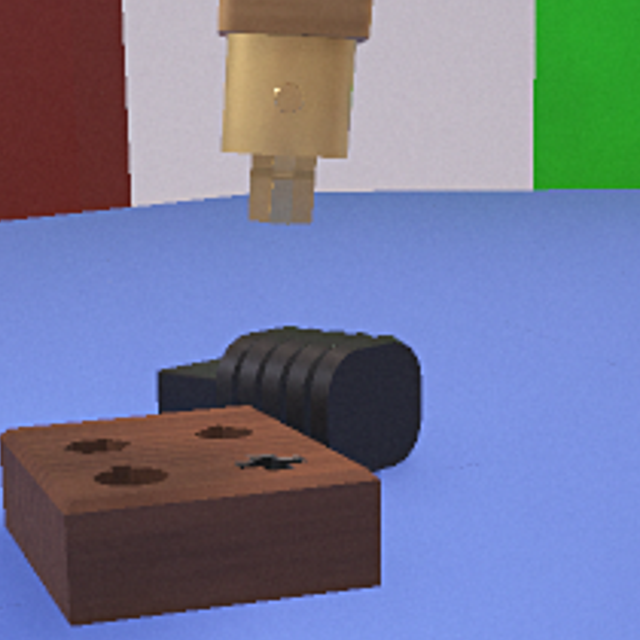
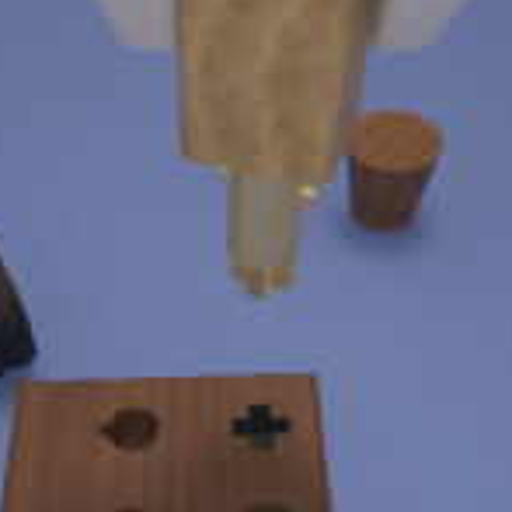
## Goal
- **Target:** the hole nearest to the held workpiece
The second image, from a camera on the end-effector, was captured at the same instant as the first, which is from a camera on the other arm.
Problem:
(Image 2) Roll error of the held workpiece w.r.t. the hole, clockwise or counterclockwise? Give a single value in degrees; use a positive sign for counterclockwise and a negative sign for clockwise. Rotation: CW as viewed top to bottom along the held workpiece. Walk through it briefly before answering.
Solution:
Across its bottom, its midline runs from (234, 273) to (291, 285)
Matched to the hole, that would run from (233, 279) to (292, 278)
So it's rolled about 19° clockwise
Answer: -19

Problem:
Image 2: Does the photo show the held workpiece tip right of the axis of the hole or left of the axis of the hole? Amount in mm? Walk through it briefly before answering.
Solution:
Bottom at (262, 279), hole at (260, 425)
Gap along the axis ≈ 34.1 mm
Pushed straight in, it lands at (258, 414)
Its miss has a component of 2.2 px left
Scale that way ≈ 5.77 px/mm
Offset = 2.2 / 5.77 = 0.4 mm
Answer: 0.4 mm left

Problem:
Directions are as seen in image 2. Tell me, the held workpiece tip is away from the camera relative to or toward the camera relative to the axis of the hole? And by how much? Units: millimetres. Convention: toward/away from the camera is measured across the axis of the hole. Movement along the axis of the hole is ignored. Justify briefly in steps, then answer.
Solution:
Image 2: bottom at (262, 279), hole at (260, 425)
Image 1: bottom at (279, 222), hole at (270, 462)
Let g be the gap along the axis, d the offset away from image 2's camera, and s the offset to the right in image 2
s ≈ -0.4 mm
In image 2 it looks 21.2 mm out along the axis: 0.57 g + 0.82 d = 21.2
In image 1 it looks 33.5 mm out along the axis: 0.97 g + 0.06 d - 0.22 s = 33.5
Solving: g = 34.3 mm, d = 2.0 mm
Answer: 2.0 mm away

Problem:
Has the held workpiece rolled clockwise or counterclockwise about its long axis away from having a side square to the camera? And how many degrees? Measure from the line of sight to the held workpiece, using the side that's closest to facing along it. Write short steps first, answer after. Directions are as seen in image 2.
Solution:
Across its bottom, its midline runs from (234, 273) to (291, 285)
Square to the camera, that would run from (233, 277) to (292, 280)
So it's rolled about 13° clockwise
Answer: 13° clockwise

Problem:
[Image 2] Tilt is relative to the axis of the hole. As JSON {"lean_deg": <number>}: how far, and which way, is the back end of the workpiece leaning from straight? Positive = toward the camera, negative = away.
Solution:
{"lean_deg": -5}

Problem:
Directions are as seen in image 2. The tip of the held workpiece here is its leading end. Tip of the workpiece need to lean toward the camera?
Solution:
No

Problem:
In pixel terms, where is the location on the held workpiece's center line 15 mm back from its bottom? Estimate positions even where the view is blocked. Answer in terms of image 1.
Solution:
(286, 111)

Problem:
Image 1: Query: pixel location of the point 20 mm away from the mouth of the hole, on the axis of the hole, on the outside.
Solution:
(266, 324)

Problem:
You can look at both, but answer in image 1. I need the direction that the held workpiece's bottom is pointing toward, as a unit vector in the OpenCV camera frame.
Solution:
[-0.05, 0.97, 0.23]

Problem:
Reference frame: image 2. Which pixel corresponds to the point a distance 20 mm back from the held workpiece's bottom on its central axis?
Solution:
(270, 162)

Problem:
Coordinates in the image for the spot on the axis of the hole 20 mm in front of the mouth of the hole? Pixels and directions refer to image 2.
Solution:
(263, 352)

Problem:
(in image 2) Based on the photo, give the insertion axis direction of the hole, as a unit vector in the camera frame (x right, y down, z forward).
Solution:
[0.04, 0.61, 0.79]

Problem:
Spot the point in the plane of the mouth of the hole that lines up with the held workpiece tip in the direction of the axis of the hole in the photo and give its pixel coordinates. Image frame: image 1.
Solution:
(285, 460)

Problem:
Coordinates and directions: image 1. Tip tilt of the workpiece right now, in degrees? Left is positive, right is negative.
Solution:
+5°
